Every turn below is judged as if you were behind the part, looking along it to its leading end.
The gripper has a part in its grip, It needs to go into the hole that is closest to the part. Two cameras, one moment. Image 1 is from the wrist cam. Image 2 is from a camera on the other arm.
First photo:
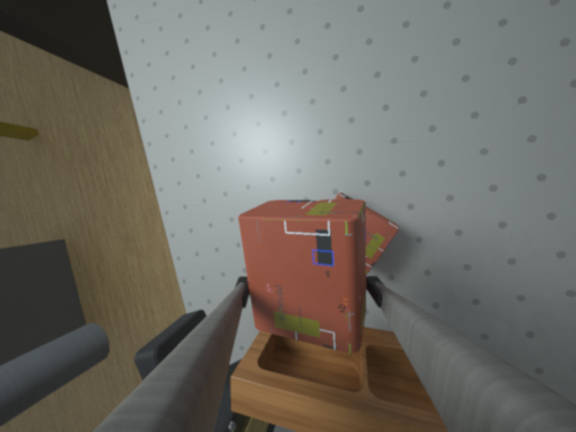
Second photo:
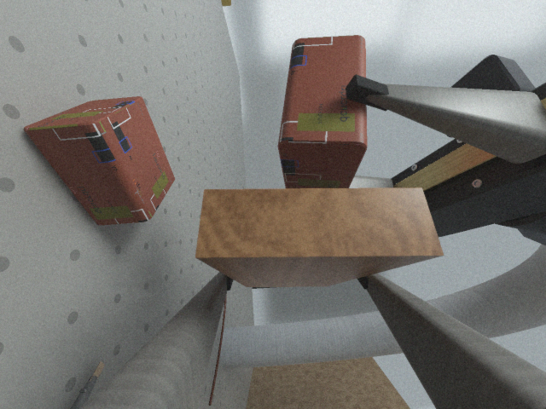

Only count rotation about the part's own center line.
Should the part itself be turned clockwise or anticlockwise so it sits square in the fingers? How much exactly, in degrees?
24° anticlockwise

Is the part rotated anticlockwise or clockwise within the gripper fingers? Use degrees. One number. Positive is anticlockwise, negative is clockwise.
-24
